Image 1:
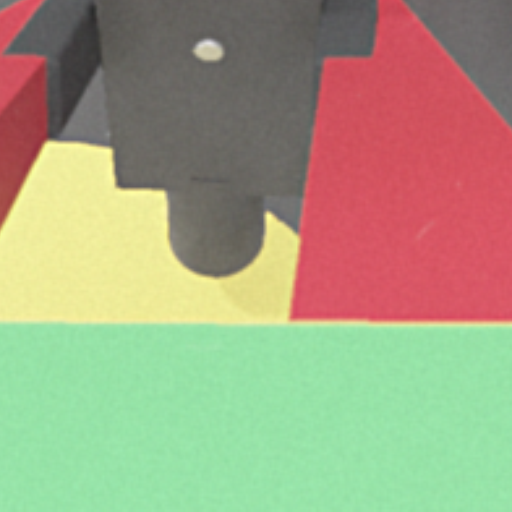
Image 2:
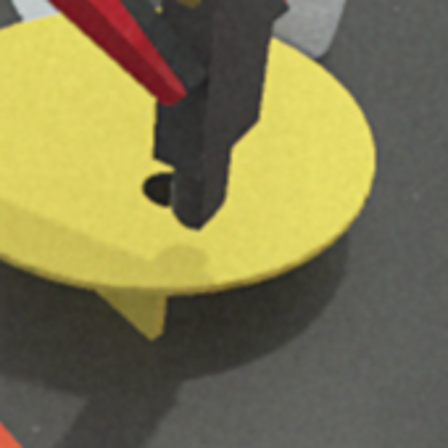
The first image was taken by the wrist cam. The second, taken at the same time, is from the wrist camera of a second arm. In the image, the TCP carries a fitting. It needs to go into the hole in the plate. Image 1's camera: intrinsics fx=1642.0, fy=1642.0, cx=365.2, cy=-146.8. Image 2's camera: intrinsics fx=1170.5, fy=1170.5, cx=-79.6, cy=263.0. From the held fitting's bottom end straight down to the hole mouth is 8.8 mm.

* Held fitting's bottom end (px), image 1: [216, 243]
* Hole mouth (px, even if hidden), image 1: [104, 387]
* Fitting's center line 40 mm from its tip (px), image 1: [214, 41]
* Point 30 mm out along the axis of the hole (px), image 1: [69, 252]
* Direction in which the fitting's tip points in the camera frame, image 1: [-0.06, 0.68, 0.73]
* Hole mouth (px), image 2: [171, 189]
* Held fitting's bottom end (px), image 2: [198, 215]
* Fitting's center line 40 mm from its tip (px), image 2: [215, 51]
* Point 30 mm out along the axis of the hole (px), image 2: [187, 74]
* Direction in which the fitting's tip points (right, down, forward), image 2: [0.10, 0.70, 0.71]
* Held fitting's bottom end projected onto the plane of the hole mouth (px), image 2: [193, 247]
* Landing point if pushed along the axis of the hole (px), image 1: [221, 281]
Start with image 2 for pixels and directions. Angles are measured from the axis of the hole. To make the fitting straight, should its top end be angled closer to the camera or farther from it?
It should be angled farther from the camera.
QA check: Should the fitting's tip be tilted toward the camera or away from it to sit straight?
The tip should be tilted 3° toward the camera.
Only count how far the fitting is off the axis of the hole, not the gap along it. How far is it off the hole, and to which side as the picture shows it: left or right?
6.3 mm to the right
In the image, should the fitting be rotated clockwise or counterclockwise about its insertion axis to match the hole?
clockwise
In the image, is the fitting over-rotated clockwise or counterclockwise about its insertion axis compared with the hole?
counterclockwise
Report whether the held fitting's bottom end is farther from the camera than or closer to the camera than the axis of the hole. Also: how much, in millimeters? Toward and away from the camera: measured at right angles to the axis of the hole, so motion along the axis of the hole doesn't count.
Closer, 17.7 mm
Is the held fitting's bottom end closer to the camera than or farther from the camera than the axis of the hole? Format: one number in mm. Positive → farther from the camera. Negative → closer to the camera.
-17.7
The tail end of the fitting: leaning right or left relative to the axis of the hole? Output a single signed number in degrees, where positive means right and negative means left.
-2
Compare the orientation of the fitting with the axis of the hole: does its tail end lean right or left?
Left
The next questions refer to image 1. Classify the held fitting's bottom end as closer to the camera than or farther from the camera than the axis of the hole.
Farther
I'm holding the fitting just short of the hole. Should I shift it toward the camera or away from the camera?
I should shift it toward the camera.
